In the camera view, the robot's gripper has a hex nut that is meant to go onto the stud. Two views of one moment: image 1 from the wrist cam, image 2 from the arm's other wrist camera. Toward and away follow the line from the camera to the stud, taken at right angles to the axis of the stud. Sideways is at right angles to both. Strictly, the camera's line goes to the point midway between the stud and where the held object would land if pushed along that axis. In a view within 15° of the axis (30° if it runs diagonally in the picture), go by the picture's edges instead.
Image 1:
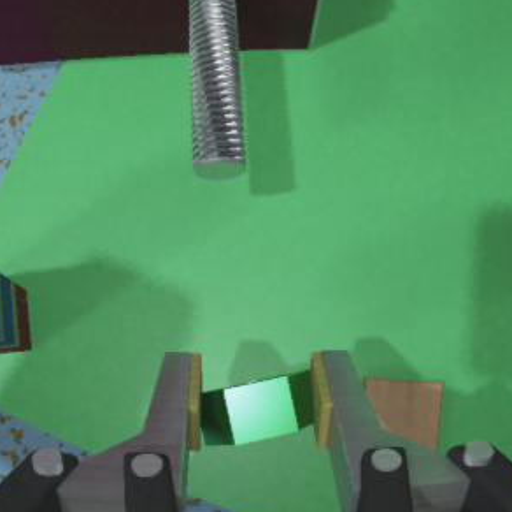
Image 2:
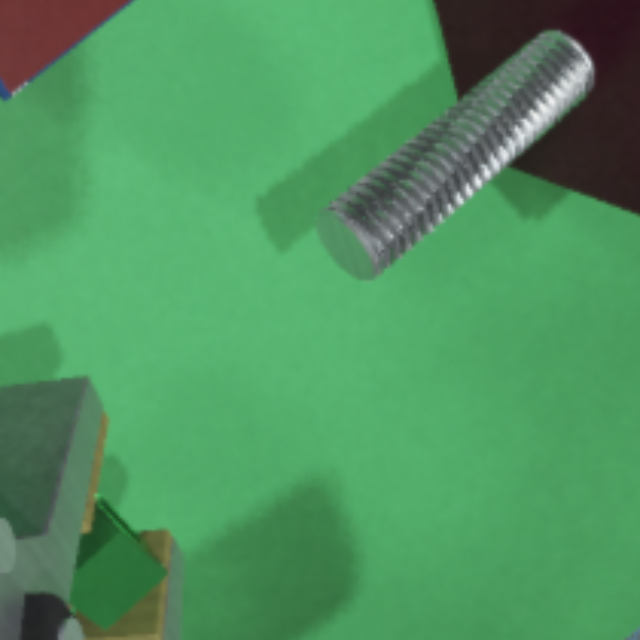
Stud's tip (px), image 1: [219, 171]
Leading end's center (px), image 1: [251, 381]
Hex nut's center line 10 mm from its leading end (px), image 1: [263, 432]
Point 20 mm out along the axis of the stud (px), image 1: [223, 262]
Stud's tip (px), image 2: [343, 247]
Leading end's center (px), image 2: [105, 505]
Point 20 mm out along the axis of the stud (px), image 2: [228, 339]
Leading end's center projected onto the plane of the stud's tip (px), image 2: [379, 286]
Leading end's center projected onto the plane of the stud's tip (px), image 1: [240, 160]
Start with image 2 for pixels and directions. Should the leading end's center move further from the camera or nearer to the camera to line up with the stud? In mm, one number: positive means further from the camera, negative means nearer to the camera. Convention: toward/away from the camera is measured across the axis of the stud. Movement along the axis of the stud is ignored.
+0.7
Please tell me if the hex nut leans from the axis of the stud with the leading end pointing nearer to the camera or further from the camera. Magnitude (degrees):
Nearer, 9 degrees
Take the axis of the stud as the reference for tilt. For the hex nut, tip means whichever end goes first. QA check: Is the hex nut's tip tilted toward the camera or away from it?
The tip is tilted 9° toward the camera.
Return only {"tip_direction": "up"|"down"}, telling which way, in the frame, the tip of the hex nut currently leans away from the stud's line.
{"tip_direction": "up"}
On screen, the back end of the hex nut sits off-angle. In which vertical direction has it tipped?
Down
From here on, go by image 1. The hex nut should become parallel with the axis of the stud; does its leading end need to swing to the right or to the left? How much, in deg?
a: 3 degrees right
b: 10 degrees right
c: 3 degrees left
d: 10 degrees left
b
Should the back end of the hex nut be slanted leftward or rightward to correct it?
It should be slanted leftward.
